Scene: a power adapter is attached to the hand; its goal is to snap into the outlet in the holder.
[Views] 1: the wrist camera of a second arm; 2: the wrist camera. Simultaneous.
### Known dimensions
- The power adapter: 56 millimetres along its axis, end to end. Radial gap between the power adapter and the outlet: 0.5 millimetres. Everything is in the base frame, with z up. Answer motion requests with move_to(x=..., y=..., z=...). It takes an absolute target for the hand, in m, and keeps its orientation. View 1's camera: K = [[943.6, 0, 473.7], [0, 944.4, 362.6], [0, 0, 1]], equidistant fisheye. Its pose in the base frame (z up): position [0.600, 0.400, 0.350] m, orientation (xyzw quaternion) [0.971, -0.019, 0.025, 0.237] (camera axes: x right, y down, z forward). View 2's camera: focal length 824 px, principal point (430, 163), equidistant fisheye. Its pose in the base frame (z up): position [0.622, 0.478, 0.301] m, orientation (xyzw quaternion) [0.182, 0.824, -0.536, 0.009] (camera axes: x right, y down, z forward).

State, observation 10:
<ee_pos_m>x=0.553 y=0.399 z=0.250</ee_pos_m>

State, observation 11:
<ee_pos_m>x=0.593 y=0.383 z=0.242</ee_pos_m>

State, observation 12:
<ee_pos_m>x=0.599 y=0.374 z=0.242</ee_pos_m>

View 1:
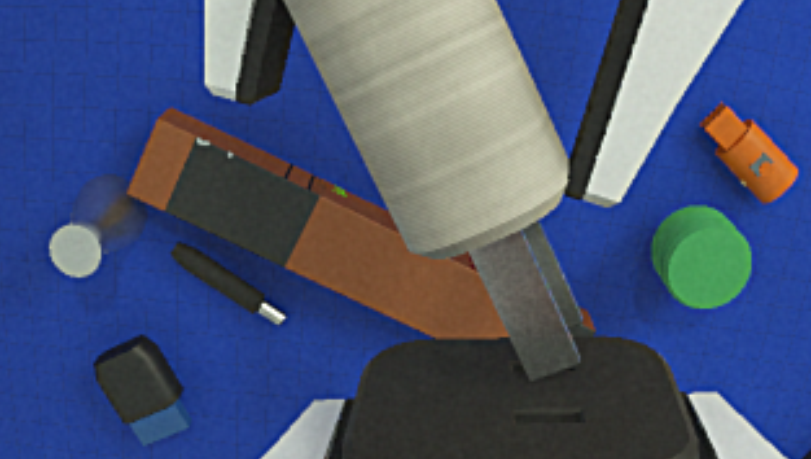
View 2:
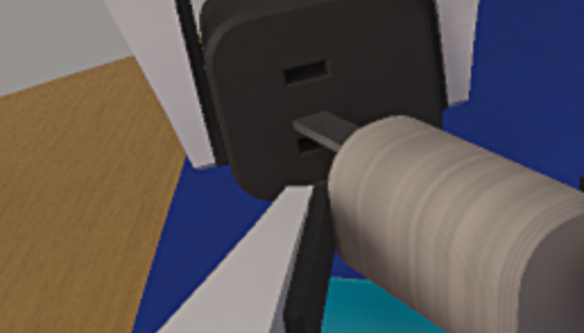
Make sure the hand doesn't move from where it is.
move_to(x=0.599, y=0.374, z=0.242)

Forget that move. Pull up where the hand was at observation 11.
x=0.593 y=0.383 z=0.242
